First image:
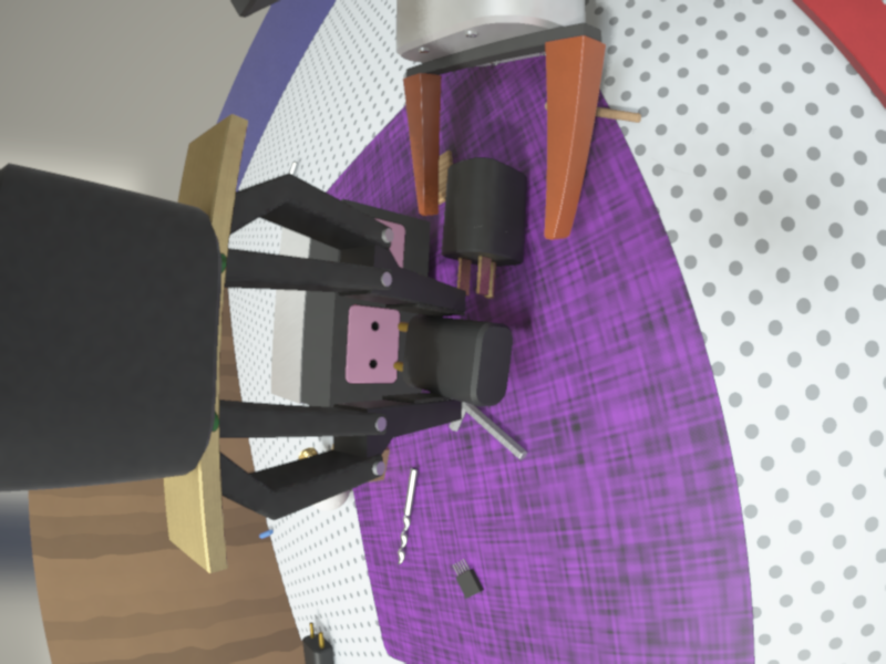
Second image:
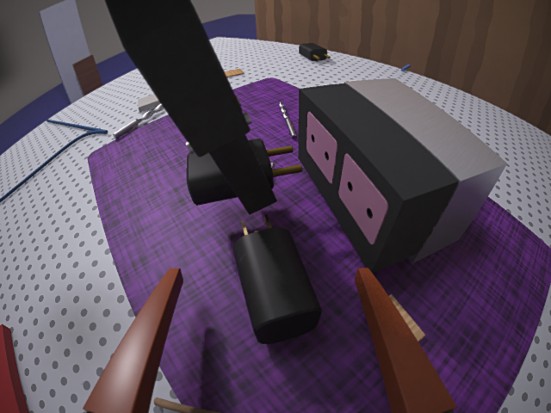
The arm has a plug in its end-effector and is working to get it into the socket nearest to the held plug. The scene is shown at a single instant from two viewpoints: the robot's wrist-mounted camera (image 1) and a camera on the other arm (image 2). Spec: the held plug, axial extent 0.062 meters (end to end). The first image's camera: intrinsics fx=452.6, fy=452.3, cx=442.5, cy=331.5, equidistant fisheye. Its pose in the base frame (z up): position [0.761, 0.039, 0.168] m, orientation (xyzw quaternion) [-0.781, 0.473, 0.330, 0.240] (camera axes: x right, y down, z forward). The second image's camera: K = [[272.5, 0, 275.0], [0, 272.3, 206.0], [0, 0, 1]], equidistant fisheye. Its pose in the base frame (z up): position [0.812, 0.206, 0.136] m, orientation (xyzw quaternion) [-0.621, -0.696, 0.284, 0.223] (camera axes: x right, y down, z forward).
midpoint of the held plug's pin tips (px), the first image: [398, 345]
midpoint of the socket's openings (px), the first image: [374, 345]
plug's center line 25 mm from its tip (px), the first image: [431, 352]
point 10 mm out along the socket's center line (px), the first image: [385, 345]
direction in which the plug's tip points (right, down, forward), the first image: [-0.66, -0.10, 0.74]
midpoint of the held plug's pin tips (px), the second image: [296, 158]
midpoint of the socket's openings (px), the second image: [319, 146]
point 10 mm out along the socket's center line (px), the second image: [304, 150]
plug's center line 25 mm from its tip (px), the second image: [254, 165]
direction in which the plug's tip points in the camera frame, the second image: [0.97, -0.20, 0.12]
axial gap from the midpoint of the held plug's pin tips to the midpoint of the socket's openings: 14.5 mm
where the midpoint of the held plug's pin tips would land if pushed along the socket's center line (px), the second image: [319, 153]
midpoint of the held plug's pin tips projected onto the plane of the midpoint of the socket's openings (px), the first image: [381, 344]
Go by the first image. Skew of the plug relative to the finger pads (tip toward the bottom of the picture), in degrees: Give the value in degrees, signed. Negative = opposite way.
-7
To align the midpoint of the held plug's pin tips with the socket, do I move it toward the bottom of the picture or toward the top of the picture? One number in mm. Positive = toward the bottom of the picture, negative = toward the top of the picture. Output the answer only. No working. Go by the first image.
0.3
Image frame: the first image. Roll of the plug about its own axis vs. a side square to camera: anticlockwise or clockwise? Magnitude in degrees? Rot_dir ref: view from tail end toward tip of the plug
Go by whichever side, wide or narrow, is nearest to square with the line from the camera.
anticlockwise, 7°
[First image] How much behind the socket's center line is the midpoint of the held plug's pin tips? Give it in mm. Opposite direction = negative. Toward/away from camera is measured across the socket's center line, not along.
4.4
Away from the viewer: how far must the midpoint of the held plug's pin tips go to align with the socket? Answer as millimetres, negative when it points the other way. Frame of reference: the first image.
-4.4
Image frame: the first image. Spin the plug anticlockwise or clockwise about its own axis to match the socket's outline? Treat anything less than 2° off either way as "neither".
neither
